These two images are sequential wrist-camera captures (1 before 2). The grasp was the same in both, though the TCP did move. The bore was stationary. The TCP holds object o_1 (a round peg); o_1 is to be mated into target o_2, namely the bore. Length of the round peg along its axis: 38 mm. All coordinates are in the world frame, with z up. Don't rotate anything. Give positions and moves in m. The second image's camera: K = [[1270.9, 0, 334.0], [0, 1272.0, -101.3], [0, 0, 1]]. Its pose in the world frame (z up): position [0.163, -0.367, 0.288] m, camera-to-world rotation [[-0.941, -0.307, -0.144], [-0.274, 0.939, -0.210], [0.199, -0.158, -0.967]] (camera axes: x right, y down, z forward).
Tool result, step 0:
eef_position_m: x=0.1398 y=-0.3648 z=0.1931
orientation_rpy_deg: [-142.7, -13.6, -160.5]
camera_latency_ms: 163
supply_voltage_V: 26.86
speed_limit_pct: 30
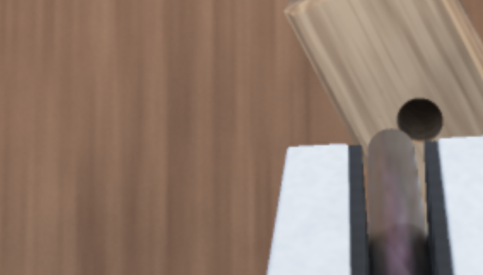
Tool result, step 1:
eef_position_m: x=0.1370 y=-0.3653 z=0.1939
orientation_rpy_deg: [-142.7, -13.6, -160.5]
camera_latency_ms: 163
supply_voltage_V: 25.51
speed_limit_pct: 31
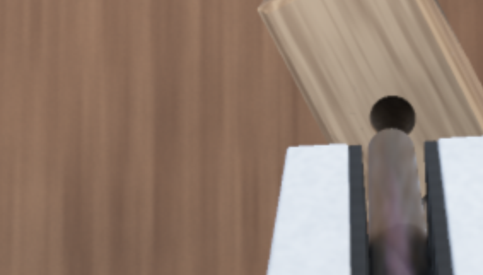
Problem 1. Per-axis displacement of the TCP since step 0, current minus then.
x=-0.0028 y=-0.0005 z=0.0008
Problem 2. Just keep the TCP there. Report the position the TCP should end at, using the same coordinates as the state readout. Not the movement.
x=0.1370 y=-0.3653 z=0.1939
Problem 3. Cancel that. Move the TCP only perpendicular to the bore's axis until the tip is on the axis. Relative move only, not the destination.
x=-0.0002 y=0.0011 z=-0.0003
